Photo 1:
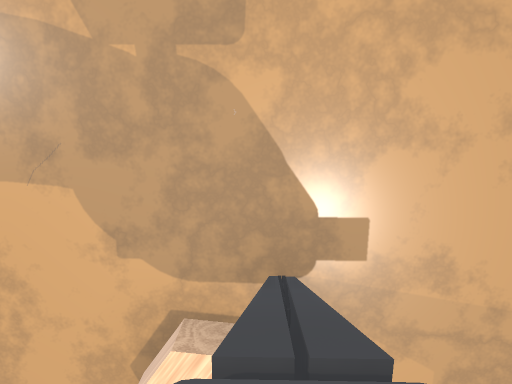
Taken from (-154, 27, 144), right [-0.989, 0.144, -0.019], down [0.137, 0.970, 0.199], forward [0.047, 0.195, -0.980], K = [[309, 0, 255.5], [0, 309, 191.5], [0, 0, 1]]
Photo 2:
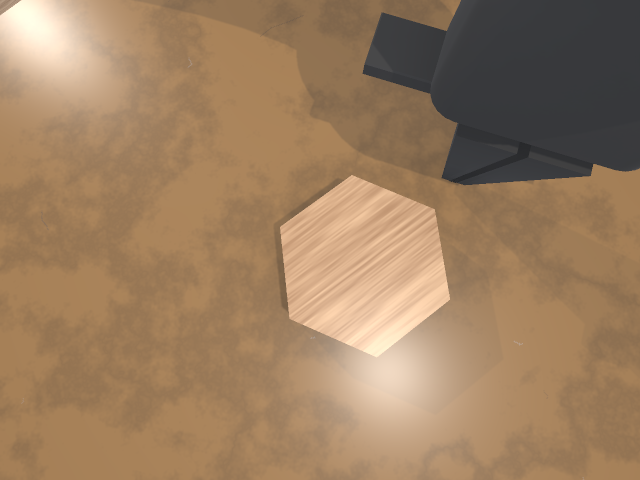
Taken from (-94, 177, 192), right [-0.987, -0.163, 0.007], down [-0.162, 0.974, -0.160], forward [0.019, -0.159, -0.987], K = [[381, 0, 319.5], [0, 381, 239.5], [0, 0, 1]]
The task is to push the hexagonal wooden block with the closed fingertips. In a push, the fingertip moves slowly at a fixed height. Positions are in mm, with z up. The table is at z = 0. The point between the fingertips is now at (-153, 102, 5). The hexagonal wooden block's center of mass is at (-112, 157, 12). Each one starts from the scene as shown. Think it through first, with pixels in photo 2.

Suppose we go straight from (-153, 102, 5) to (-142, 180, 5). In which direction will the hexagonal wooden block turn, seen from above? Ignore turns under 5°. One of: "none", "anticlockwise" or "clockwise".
Center of mass: (360, 265)
Path: (454, 174) to (413, 324)
Looking along the push, its line passes 33 mm left of the center of mass.
Pushing on the left turns it clockwise.
Answer: clockwise

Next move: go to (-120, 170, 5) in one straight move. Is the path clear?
Path of the gripper's tip: (454, 174) to (371, 296)
Height above the table: 5 mm to 5 mm
After 19 mm, a finger hits the hexagonal wooden block at (421, 203).
Answer: No

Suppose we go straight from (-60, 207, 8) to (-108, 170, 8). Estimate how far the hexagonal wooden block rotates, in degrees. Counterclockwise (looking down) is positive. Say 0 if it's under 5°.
Center of mass: (360, 265)
Path: (234, 353) to (347, 292)
Looking along the push, its line passes 8 mm right of the center of mass.
Pushing on the right turns it counterclockwise.
Answer: 12

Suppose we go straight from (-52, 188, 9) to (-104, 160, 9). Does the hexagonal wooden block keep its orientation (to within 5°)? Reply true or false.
Center of mass: (360, 265)
Path: (225, 309) to (343, 271)
The line of the push goes through the center of mass.
That leaves almost no lever to turn it.
Answer: true

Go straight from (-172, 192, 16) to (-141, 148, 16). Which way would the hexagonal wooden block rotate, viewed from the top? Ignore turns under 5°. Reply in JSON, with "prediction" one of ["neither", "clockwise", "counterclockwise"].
Center of mass: (360, 265)
Path: (483, 364) to (426, 255)
Looking along the push, its line passes 29 mm right of the center of mass.
Pushing on the right turns it counterclockwise.
Answer: {"prediction": "counterclockwise"}

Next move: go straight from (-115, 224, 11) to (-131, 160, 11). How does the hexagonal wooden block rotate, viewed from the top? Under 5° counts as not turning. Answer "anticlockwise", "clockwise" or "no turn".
Center of mass: (360, 265)
Path: (346, 414) to (398, 278)
Looking along the push, its line passes 19 mm right of the center of mass.
Pushing on the right turns it counterclockwise.
Answer: anticlockwise

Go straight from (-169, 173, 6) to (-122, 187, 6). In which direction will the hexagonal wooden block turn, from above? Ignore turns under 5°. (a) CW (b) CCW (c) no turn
Center of mass: (360, 265)
Path: (472, 320) to (371, 332)
Looking along the push, its line passes 32 mm left of the center of mass.
Pushing on the left turns it clockwise.
Answer: a

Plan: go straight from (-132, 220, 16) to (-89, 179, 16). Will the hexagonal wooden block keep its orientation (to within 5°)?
Center of mass: (360, 265)
Path: (386, 415) to (305, 304)
Looking along the push, its line passes 32 mm left of the center of mass.
Pushing on the left turns it clockwise.
Answer: No.
